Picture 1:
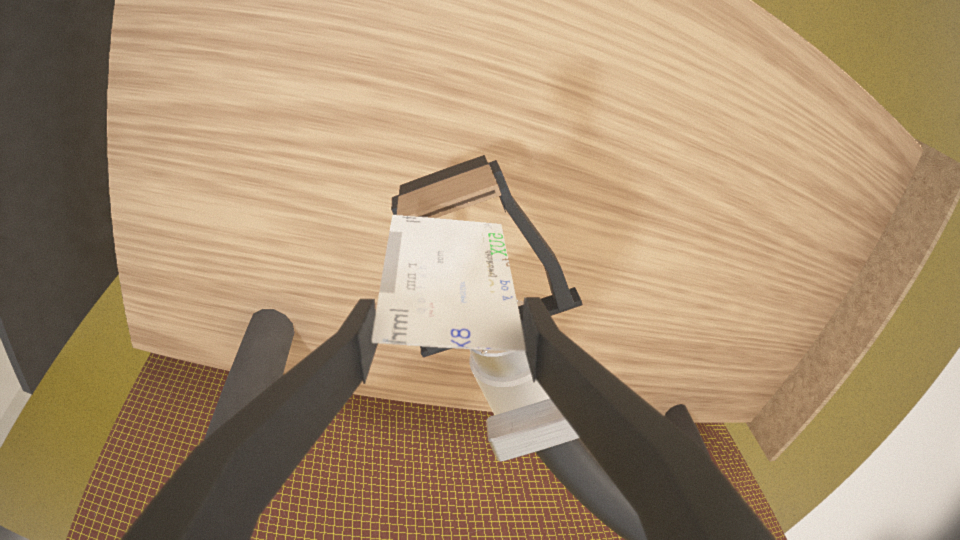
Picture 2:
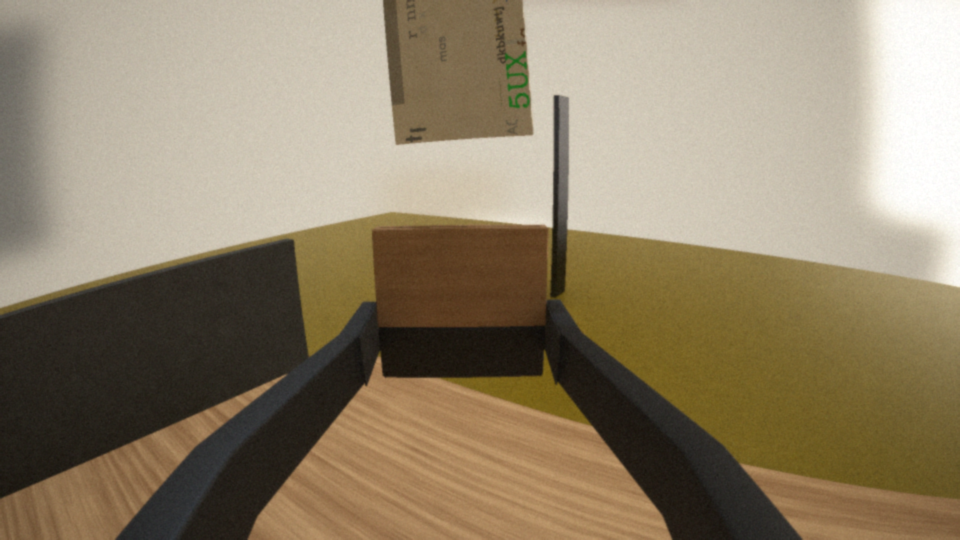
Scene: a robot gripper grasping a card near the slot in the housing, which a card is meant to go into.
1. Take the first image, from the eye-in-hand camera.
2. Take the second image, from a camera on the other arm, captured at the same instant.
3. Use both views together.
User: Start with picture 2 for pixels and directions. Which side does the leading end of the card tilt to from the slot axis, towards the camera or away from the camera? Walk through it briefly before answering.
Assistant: If it were straight, the card would be seen about 92° from end-on
It's seen about 88° from end-on
Its back end leans 92 - 88 = 4° towards the camera, so its leading end points away from the camera
Answer: Away
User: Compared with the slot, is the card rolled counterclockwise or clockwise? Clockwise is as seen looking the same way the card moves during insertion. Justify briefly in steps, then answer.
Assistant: Across its leading end, its midline runs from (399, 144) to (529, 135)
Matched to the slot, that would run from (387, 147) to (532, 134)
So it's rolled about 26° clockwise
Answer: Clockwise
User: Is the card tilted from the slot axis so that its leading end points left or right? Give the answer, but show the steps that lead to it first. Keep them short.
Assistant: Leading end at (459, 139)
50 mm back along its center line: (447, 1)
If it were straight, that would be at (459, 3)
The difference has a component of 11.1 px left
At about 2.86 px/mm, that's 11.1 / 2.86 = 3.9 mm
Its back end leans asin(3.9 / 50) = 4° that way, so its leading end points right
Answer: Right
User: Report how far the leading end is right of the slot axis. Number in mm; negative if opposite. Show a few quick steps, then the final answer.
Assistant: Leading end at (459, 139), slot at (459, 226)
Gap along the axis ≈ 29.8 mm
Pushed straight in, it lands at (460, 223)
Its miss has a component of 0.9 px right
Scale that way ≈ 2.86 px/mm
Offset = 0.9 / 2.86 = 0.3 mm
Answer: 0.3
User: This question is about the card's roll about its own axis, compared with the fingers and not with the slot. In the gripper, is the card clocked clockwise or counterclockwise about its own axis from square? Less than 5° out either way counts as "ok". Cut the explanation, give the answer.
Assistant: Clockwise
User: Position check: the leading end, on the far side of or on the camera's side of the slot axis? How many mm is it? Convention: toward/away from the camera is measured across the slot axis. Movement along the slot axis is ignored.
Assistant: 7.1 mm to the far side
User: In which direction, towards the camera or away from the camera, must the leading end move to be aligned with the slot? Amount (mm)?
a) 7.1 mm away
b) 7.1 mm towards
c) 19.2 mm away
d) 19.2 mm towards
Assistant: b
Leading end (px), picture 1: (447, 219)
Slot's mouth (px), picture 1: (448, 207)
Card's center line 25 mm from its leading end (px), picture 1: (447, 248)
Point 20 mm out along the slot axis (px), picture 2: (459, 167)
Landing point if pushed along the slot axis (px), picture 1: (444, 196)
